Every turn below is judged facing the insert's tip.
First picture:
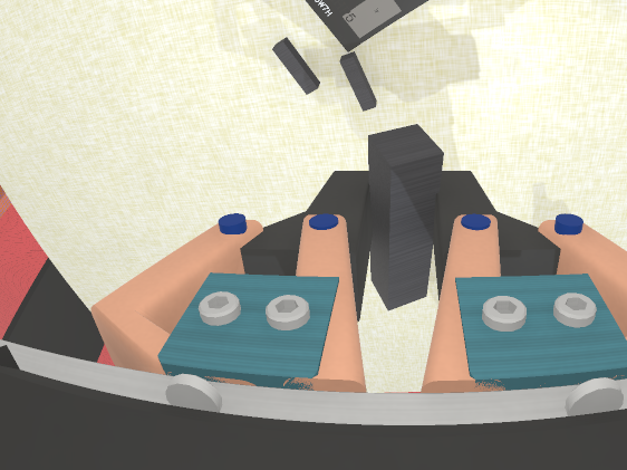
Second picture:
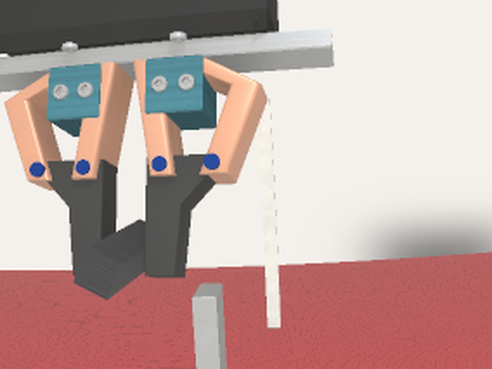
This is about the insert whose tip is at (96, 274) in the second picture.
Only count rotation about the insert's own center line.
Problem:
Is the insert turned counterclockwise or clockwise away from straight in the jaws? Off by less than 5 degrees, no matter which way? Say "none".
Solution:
Clockwise
